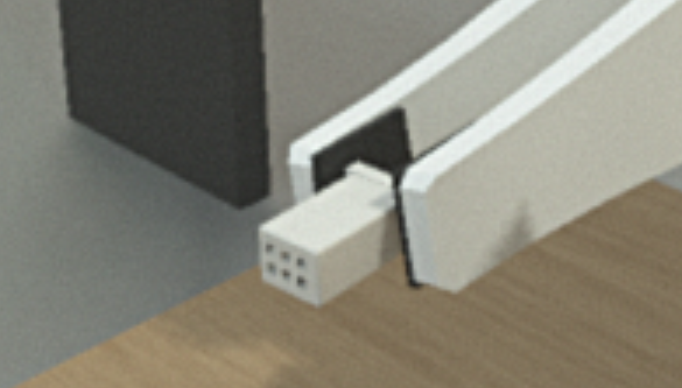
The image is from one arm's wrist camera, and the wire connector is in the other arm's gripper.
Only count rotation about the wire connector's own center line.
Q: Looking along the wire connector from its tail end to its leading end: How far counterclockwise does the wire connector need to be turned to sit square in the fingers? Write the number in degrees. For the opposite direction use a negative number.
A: -9

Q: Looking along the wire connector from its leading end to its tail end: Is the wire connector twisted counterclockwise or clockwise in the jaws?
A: Clockwise
